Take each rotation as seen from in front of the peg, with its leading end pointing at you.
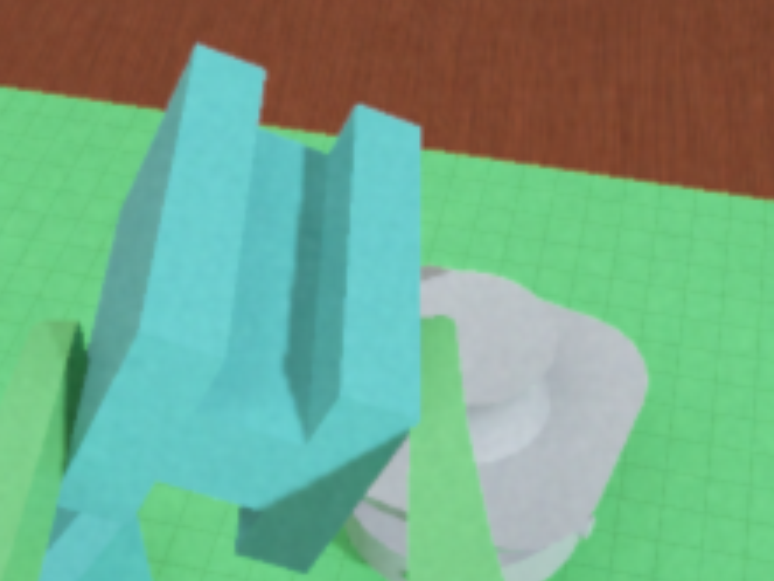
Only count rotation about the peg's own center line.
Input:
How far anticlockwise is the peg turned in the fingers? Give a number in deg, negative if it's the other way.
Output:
27
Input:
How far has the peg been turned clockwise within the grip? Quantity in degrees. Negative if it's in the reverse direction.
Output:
-27
